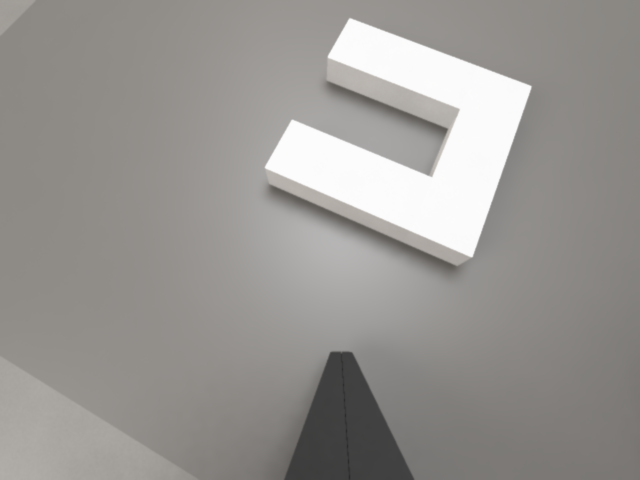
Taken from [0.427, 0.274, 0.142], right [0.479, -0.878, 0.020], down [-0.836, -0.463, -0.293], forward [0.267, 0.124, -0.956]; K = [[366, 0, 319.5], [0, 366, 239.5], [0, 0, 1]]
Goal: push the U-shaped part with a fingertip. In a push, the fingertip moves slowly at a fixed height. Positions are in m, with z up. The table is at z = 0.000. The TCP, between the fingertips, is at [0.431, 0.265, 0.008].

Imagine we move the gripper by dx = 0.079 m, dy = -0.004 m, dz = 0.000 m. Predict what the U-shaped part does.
It slides, and turns counterclockwise by about 15° (seen from above).

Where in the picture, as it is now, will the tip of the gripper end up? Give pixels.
[439, 181]

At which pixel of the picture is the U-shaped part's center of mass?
[411, 139]

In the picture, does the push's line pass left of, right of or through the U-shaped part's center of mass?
Right of it
